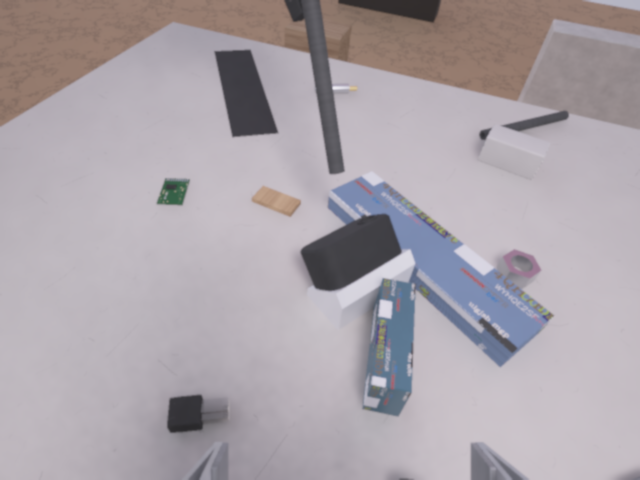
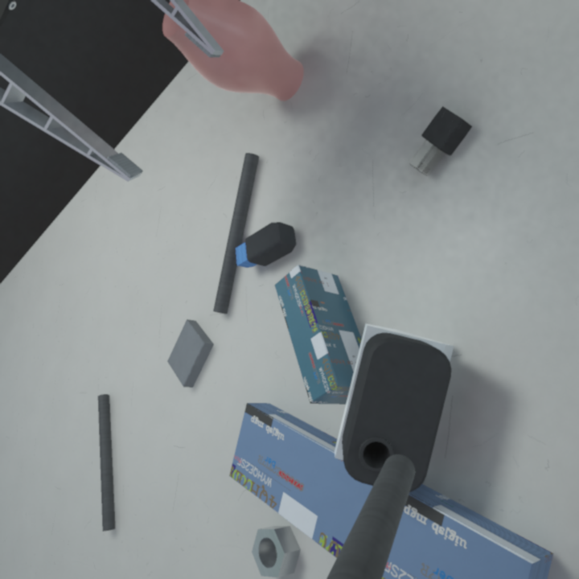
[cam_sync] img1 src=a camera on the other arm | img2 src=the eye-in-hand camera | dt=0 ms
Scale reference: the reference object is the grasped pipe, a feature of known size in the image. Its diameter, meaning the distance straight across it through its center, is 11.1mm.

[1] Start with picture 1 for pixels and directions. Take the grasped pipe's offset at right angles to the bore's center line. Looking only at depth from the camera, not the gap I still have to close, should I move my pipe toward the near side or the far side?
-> Toward the far side.
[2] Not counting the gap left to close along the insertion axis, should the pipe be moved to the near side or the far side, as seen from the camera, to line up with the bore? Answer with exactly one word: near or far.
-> far
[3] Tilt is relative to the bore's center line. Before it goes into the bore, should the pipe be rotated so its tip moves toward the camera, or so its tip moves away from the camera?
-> It should be rotated so its tip moves toward the camera.
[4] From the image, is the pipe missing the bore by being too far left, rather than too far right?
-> Yes
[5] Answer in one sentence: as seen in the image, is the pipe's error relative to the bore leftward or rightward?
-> Its error is leftward.
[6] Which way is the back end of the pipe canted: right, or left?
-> It's canted right.
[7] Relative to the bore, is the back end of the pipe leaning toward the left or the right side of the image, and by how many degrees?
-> Toward the right side, 12 degrees
